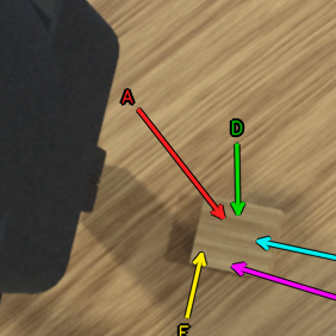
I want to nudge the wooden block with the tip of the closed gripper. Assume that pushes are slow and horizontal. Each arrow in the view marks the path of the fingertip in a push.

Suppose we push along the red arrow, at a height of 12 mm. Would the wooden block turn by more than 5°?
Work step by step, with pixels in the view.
The push goes from [138, 110] to [222, 216].
In the view, it goes mostly down.
The center of mass is at [238, 237].
The push's line passes through the center of mass.
Pushing down, through the center of mass, slides it with almost no turn.
Answer: No
